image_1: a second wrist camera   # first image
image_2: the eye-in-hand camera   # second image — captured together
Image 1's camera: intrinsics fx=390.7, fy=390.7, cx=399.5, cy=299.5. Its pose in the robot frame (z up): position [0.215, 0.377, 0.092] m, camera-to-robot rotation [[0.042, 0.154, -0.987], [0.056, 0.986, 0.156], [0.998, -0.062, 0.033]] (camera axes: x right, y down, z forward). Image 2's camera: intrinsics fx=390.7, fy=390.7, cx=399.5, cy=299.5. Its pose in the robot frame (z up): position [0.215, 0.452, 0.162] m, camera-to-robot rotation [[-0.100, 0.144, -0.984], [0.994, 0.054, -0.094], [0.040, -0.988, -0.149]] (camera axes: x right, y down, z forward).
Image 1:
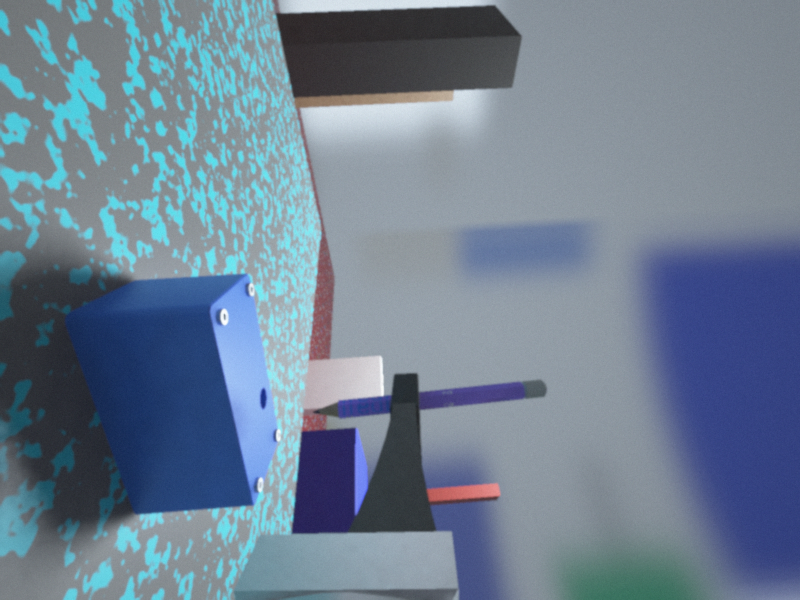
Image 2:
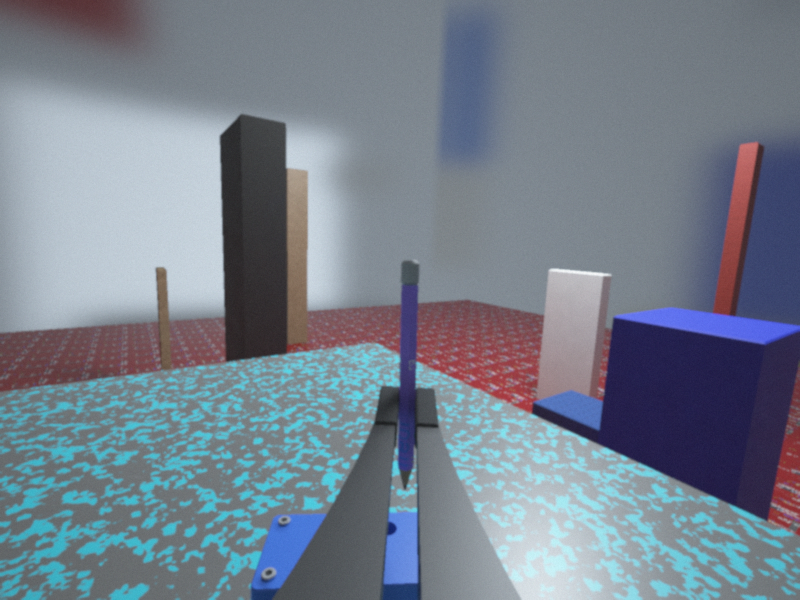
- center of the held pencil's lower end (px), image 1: (313, 412)
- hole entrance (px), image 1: (263, 398)
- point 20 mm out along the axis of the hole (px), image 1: (314, 394)
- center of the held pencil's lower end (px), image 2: (404, 489)
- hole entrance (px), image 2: (386, 528)
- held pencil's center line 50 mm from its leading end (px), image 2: (407, 372)
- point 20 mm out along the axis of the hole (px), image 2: (388, 485)
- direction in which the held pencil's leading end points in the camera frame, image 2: [-0.02, 0.99, 0.12]
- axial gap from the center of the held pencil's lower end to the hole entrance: 19.1 mm
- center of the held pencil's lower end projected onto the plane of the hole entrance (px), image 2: (403, 530)
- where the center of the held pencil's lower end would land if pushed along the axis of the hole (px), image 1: (264, 415)
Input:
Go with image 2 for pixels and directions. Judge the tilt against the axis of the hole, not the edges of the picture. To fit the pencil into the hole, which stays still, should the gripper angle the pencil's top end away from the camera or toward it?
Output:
Angle the top end 2 degrees toward the camera.
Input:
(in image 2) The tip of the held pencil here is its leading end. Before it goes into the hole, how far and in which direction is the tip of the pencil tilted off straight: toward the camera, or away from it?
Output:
2° toward the camera
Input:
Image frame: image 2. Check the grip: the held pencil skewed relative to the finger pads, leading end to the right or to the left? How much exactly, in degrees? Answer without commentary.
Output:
right, 1 deg
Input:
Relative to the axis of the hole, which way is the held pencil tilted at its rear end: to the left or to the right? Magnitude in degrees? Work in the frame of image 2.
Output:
left, 1 deg
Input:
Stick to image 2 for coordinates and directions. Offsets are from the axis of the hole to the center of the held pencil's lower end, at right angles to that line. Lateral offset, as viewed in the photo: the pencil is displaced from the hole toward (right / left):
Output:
Right
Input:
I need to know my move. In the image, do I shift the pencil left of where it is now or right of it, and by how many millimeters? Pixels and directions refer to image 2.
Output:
Left of it, 6.9 mm
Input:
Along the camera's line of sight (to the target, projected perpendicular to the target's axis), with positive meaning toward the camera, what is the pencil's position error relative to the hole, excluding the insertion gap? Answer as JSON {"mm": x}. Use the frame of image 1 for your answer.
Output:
{"mm": -2.2}
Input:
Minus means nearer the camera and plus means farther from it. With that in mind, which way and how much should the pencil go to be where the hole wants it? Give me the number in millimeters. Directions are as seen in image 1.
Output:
-2.2 mm
